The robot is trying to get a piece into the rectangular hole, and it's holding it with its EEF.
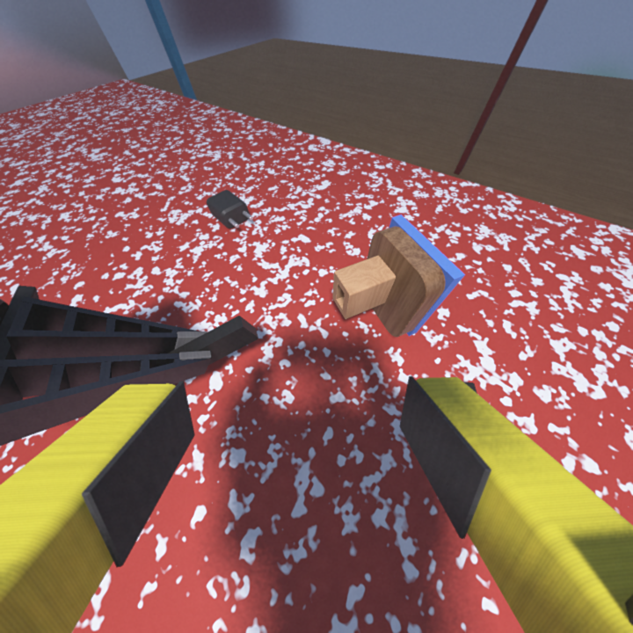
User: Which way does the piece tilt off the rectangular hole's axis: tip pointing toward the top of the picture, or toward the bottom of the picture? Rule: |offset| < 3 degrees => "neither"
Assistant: up
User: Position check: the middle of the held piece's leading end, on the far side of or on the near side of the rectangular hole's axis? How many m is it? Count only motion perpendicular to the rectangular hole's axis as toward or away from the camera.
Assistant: Hard to tell from this view: somewhere between 0.006 m to the near side and 0.004 m to the far side. A closer look or another angle would help.
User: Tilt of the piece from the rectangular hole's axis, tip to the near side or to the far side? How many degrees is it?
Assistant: 13 degrees to the near side
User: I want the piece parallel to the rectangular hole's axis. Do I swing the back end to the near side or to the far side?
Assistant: near side
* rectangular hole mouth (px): (339, 296)
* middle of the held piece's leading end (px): (249, 327)
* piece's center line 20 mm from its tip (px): (223, 341)
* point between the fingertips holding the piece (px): (205, 352)
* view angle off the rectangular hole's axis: 72 degrees
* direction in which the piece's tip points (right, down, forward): [0.89, -0.46, -0.05]
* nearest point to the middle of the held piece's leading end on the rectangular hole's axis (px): (252, 330)
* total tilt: 14 degrees
